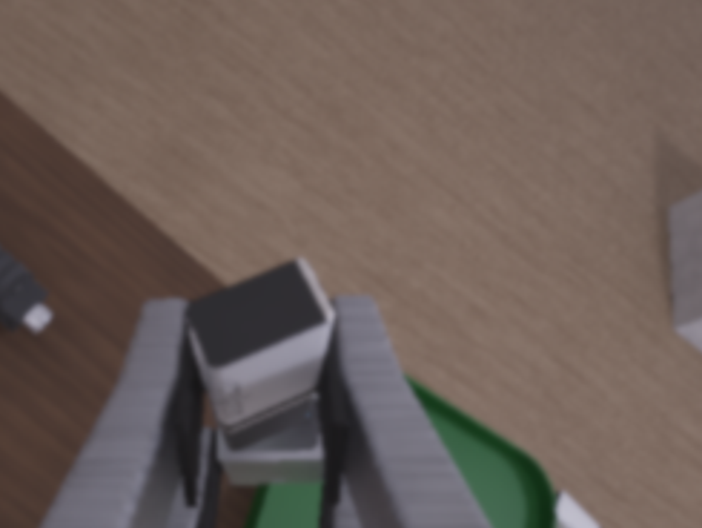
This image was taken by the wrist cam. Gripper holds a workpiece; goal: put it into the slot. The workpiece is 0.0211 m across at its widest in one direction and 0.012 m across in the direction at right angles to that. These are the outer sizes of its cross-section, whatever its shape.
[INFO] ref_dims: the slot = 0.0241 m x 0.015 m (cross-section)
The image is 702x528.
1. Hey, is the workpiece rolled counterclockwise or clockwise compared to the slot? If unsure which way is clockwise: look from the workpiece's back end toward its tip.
Counterclockwise

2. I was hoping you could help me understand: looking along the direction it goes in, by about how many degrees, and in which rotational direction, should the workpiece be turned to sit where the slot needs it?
23.2° clockwise

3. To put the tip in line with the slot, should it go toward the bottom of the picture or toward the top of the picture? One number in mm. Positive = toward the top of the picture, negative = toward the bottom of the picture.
1.2

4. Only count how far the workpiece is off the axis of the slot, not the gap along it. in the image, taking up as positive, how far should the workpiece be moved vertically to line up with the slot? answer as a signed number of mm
+1.2 mm

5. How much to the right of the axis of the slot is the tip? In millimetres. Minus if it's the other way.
-2.3

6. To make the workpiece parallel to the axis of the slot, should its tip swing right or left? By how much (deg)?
2.1 deg right

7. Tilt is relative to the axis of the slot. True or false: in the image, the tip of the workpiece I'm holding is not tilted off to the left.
False

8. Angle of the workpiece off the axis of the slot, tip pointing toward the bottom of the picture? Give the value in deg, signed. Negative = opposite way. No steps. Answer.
0.1

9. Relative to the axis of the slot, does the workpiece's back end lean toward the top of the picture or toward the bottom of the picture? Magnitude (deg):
0.1 deg up

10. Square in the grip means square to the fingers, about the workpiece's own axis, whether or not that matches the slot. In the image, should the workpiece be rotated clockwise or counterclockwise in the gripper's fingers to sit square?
clockwise
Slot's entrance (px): (272, 422)
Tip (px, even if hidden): (260, 413)
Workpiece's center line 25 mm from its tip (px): (260, 384)
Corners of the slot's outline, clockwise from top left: (225, 394), (317, 392), (320, 450), (225, 452)
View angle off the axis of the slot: 13.1 deg
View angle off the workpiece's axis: 13.8 deg
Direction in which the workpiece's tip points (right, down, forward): [0.02, 0.42, 0.91]

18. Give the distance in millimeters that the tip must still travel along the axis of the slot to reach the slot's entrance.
Unclear when looking along the axis: probably 0 to 18 mm. A side view would settle it.
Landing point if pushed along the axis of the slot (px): (263, 427)
